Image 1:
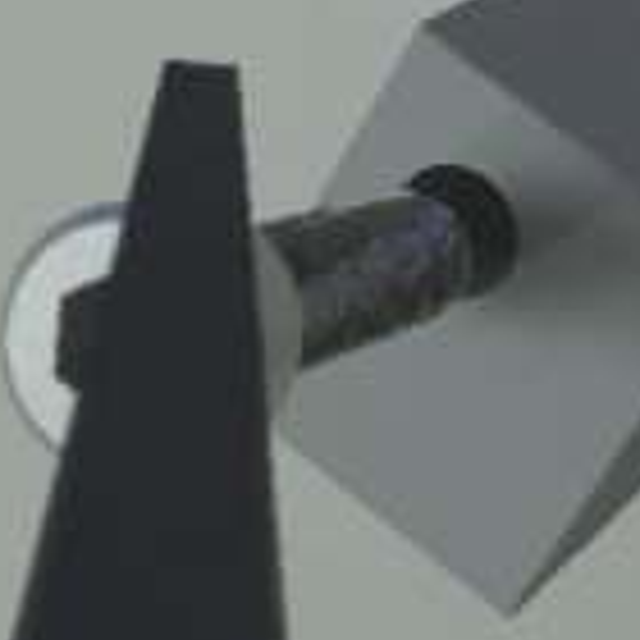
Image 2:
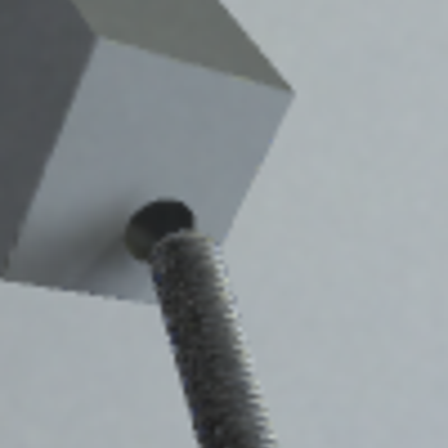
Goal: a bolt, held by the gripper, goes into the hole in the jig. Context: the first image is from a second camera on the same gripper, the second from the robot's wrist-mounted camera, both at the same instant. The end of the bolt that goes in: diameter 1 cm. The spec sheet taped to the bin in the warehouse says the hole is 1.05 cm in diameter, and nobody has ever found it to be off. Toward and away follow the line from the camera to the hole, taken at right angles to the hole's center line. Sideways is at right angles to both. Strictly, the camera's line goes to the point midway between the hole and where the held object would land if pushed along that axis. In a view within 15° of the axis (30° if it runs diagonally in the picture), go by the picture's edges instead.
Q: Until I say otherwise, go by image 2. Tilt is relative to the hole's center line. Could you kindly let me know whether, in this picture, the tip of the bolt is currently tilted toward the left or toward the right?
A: The tip is tilted toward the right.
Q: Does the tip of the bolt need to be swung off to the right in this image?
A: No.
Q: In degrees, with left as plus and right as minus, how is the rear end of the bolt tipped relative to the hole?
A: +13°
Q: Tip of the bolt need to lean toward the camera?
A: No
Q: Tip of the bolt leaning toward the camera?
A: Yes
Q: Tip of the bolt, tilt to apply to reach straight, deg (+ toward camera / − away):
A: -9°
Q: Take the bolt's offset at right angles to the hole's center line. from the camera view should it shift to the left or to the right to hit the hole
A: to the left
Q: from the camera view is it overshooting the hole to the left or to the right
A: to the right
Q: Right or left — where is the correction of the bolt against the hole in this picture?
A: Left
